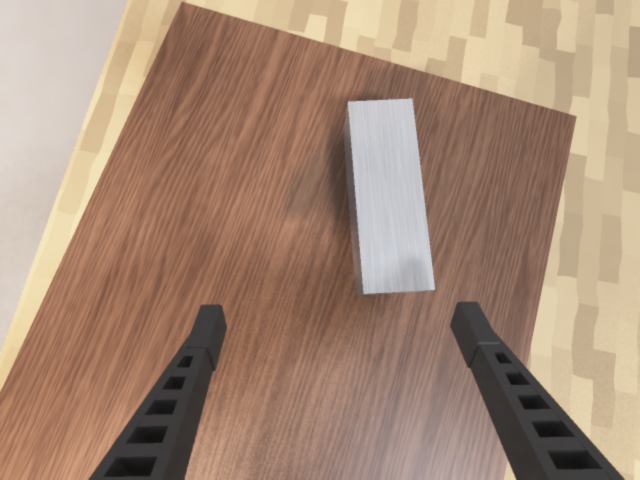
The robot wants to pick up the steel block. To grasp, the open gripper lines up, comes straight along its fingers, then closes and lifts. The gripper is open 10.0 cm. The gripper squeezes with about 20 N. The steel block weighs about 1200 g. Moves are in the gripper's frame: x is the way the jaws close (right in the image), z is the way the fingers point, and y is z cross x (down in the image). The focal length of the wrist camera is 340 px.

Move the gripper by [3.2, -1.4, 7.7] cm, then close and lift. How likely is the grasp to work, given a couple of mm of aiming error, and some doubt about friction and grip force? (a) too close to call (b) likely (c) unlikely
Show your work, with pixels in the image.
Open fingertips: [302, 202] and [467, 201]
Their height above the table: 2.1 cm
Way in: clear.
The fingers overlap it by 2.8 cm from their tips.
Width at the pads: 3.8 cm
Once gripped, the pads press on it head-on.
Weight: about 1200 g
Center of mass: [383, 200]
The pads can hold that.
Answer: b

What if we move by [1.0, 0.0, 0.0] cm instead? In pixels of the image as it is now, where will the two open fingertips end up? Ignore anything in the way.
[248, 316] and [475, 313]

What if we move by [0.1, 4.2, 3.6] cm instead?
[250, 319] and [418, 317]

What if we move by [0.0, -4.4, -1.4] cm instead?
[194, 257] and [495, 254]
